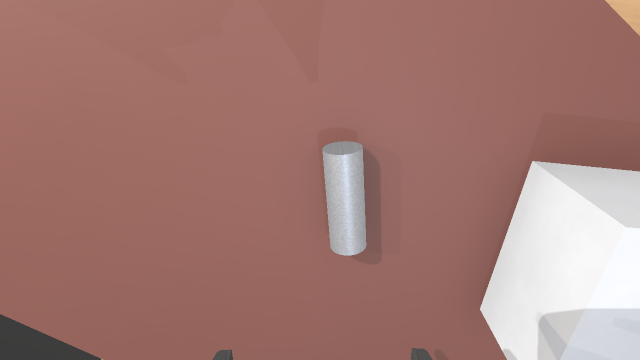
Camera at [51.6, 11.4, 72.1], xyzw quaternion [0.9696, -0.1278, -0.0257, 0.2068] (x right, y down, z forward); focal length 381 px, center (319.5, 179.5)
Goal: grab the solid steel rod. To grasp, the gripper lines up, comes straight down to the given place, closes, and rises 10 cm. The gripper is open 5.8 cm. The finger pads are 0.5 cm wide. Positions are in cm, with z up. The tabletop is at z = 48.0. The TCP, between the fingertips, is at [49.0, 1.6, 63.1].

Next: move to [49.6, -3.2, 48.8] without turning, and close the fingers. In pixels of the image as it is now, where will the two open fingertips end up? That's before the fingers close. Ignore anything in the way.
[305, 234] and [386, 234]

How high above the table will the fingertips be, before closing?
0.8 cm

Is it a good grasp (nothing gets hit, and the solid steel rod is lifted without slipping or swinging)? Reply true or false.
true
